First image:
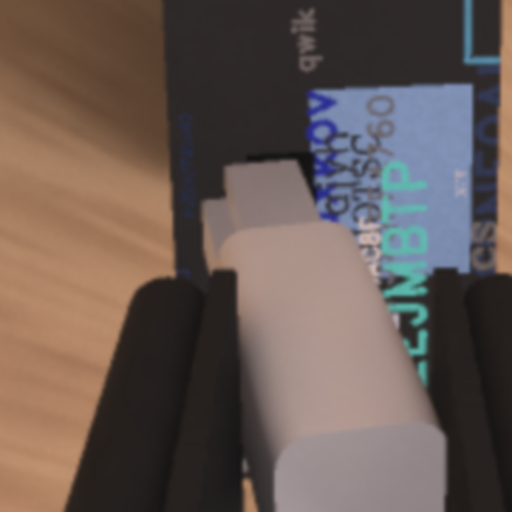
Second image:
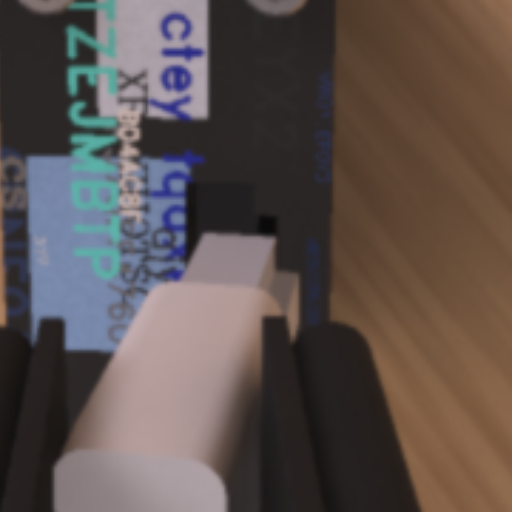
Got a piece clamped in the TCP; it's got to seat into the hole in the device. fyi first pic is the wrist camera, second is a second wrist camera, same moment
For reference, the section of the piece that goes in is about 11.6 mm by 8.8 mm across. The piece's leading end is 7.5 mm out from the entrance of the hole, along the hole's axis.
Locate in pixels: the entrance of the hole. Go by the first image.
(282, 208)
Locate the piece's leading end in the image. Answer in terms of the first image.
(261, 218)
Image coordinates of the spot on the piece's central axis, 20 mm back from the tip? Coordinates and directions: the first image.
(298, 327)
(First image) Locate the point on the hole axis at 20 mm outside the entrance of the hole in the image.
(296, 304)
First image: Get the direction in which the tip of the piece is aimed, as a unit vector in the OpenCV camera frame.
[-0.20, -0.29, 0.94]
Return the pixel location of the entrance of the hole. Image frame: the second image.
(219, 239)
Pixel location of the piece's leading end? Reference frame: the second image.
(239, 293)
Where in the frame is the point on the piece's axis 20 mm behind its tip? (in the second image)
(203, 386)
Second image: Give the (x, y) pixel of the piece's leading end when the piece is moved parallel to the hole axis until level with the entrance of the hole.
(243, 263)
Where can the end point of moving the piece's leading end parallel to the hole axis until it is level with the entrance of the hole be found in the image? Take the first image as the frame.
(258, 186)
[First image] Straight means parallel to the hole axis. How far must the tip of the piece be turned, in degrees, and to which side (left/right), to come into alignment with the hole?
6 degrees, right
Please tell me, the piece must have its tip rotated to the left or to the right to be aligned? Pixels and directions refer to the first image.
To the right.
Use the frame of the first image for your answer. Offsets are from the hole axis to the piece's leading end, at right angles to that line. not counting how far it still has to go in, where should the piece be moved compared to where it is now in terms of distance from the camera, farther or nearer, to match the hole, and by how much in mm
farther, 2.6 mm
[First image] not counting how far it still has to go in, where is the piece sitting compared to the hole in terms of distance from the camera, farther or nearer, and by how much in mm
nearer, 2.6 mm
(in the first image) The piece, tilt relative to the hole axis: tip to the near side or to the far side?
near side
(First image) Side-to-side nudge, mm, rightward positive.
2.1 mm
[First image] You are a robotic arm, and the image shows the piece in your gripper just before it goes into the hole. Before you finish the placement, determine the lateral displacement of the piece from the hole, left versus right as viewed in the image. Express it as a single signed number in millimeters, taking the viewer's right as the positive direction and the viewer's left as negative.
-2.1 mm
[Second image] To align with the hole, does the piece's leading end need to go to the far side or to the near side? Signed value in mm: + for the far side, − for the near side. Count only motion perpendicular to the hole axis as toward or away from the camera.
-2.1
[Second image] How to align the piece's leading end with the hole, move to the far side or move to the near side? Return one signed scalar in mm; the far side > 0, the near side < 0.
-2.1
